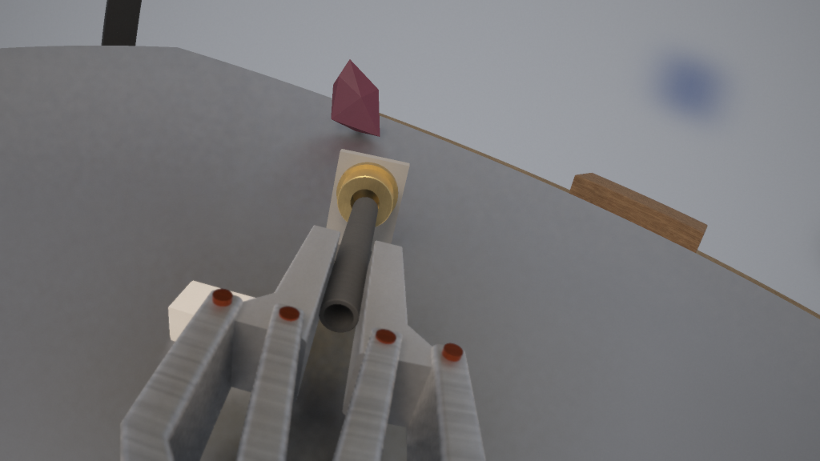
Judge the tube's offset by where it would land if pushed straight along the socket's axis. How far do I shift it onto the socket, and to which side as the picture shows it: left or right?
0.9 mm to the left

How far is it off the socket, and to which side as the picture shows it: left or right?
0.9 mm to the right

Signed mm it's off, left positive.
-0.9 mm

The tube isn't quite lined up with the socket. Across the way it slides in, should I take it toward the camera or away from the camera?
toward
